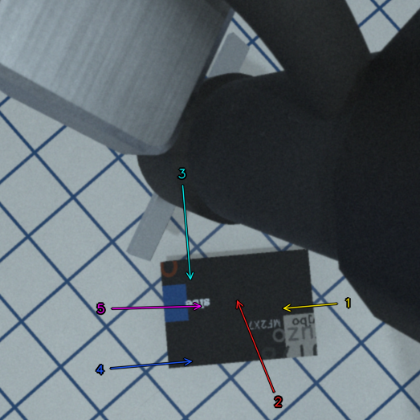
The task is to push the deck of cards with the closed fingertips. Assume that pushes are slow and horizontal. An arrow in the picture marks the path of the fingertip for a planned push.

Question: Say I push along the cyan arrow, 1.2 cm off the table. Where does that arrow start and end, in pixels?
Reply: From (182, 185) to (190, 279)

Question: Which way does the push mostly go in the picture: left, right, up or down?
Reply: down

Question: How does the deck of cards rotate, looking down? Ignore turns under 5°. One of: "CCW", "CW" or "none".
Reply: CCW
